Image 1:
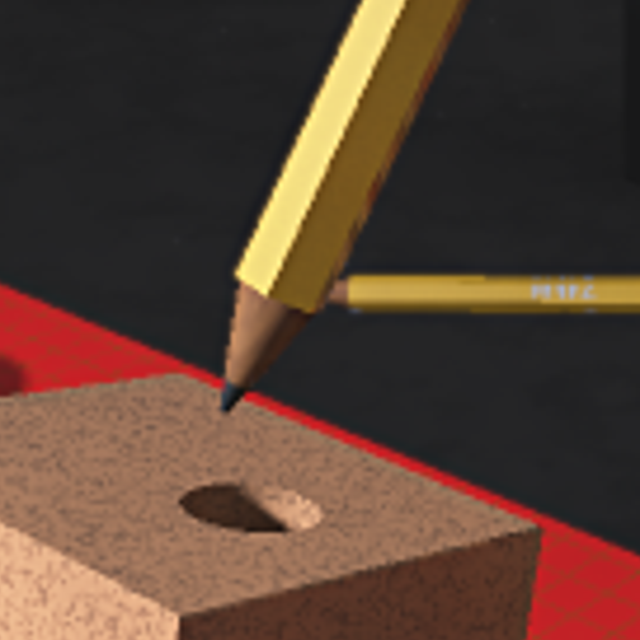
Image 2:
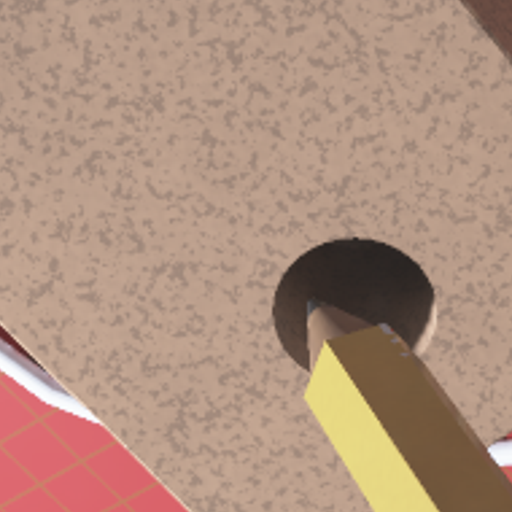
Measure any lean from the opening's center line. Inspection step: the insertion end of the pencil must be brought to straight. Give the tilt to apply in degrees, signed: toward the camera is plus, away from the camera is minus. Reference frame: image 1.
-2°
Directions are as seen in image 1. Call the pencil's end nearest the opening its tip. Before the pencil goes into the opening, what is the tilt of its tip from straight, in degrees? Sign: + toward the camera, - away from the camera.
+2°
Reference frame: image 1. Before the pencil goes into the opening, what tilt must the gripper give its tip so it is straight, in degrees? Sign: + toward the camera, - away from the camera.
-2°
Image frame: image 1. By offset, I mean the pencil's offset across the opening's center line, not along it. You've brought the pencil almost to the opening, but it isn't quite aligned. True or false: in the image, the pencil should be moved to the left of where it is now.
False
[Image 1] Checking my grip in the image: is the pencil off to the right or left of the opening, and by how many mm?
Left, 4 mm
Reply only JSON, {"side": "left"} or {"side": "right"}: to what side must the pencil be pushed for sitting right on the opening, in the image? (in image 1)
{"side": "right"}
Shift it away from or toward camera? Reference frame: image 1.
Toward
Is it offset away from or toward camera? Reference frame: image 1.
Away
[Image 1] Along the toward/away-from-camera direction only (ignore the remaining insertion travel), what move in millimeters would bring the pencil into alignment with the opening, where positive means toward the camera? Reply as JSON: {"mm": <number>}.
{"mm": 4}
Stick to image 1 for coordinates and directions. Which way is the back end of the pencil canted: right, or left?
It's canted right.
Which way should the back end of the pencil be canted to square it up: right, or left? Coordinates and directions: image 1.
It should be canted left.
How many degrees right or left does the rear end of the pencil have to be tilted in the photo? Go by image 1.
17° left.
